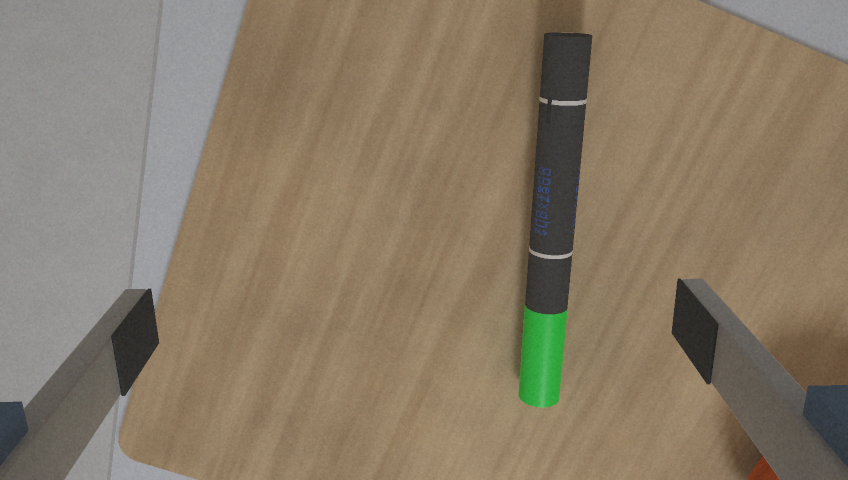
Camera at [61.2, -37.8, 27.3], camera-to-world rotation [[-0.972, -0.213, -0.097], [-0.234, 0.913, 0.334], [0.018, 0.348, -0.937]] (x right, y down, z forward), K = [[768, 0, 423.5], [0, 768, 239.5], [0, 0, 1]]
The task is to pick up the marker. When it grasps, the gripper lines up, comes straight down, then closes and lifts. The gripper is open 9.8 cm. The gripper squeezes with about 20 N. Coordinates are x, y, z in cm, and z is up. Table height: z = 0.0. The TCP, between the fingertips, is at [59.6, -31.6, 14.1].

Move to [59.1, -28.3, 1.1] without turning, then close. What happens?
A finger hits the marker on the way in.

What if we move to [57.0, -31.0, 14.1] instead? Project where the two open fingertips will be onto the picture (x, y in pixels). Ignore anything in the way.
[289, 371] and [791, 361]

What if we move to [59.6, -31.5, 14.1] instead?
[154, 322] and [671, 312]
